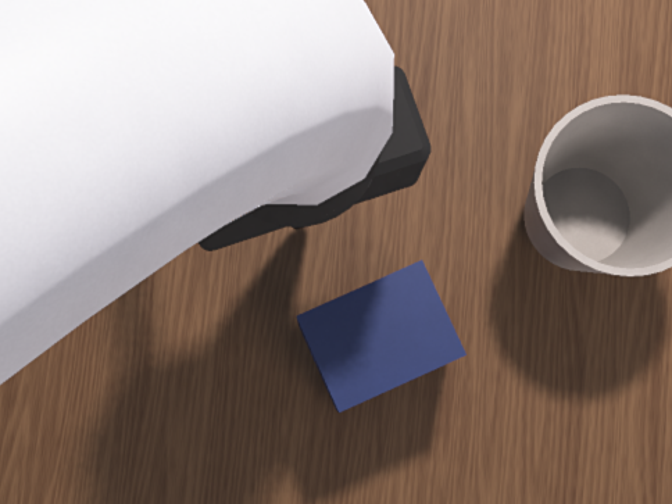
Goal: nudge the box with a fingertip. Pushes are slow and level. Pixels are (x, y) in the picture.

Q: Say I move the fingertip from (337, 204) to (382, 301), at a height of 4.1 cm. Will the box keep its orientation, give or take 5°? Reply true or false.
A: false

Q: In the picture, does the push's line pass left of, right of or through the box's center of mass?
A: Right of it

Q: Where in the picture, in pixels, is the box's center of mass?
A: (376, 339)

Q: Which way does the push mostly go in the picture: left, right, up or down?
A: down
